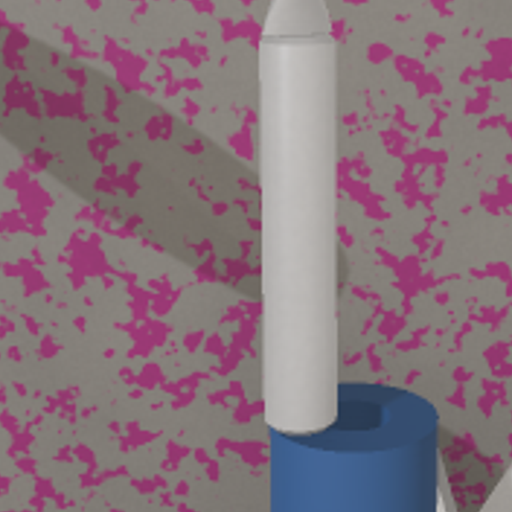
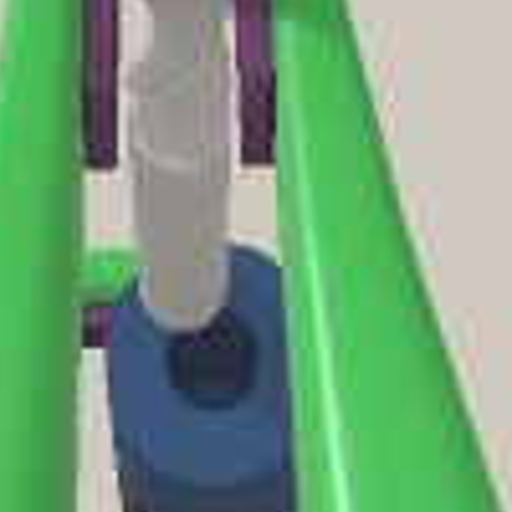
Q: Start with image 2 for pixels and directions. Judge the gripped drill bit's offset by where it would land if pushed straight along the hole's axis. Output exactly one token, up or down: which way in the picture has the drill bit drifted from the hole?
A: up
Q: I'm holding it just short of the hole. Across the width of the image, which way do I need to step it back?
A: To the right.
